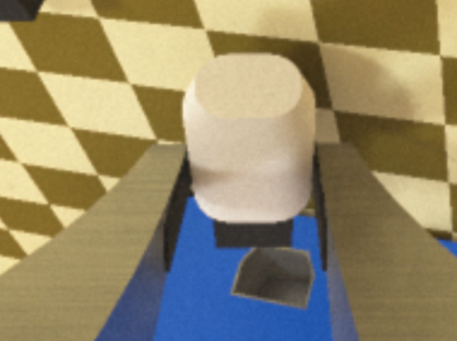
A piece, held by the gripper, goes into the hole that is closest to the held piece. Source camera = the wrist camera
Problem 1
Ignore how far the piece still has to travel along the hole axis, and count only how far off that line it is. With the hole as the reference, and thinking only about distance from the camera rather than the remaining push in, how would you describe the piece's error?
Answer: Further from the camera than the target

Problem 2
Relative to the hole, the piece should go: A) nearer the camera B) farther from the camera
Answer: A

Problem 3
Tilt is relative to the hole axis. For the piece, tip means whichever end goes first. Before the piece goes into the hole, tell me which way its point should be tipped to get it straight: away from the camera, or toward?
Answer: Toward

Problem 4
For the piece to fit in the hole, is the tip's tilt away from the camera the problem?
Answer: Yes

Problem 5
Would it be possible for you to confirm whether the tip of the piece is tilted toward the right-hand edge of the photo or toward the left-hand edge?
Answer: It is tilted toward the left-hand edge.

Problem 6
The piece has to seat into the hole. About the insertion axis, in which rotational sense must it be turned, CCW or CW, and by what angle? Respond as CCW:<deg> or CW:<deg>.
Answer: CW:15
